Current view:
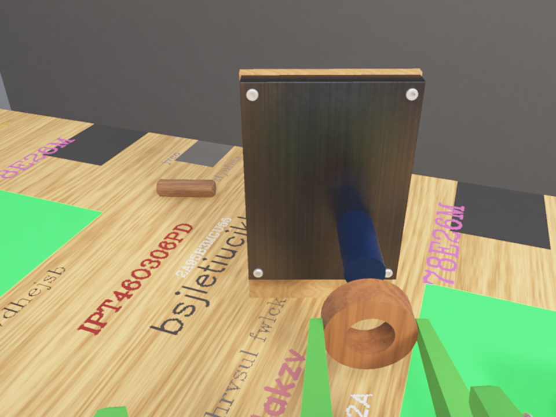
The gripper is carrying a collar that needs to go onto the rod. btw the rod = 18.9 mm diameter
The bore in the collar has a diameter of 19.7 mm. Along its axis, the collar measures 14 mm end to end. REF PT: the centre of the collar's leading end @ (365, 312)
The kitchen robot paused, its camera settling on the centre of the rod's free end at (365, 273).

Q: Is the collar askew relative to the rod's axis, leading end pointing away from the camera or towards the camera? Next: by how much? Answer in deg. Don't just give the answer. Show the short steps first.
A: If it were straight, the collar would be seen about 44° from end-on
It's seen about 44° from end-on
Its rear end leans 44 - 44 = 0°
Final answer: 0°

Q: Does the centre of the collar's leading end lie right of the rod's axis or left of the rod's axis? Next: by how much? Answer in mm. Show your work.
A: Leading end at (365, 312), rod at (365, 273)
Gap along the axis ≈ 21.6 mm
Pushed straight on, it lands at (359, 279)
Its miss has a component of 7.0 px left
Scale that way ≈ 2.23 px/mm
Offset = 7.0 / 2.23 = 3.1 mm
Final answer: Left, 3.1 mm

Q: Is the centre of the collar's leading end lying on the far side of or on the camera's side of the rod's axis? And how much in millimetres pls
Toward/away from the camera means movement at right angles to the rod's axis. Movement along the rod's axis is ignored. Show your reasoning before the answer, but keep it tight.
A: Leading end at (365, 312), rod at (365, 273)
Gap along the axis ≈ 21.6 mm
Pushed straight on, it lands at (359, 279)
Its miss has a component of 4.5 px away from the camera
Scale that way ≈ 1.71 px/mm
Offset = 4.5 / 1.71 = 2.6 mm
Final answer: Far side, 2.6 mm
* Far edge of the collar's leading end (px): (372, 343)
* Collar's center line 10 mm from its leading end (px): (368, 330)
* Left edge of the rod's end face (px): (344, 277)
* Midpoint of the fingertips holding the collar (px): (367, 321)
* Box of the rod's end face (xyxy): [344, 257, 386, 289]
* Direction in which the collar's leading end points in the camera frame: [0.01, -0.53, 0.85]
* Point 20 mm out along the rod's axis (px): (371, 304)
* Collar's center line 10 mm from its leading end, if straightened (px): (368, 330)
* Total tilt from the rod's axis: 0°
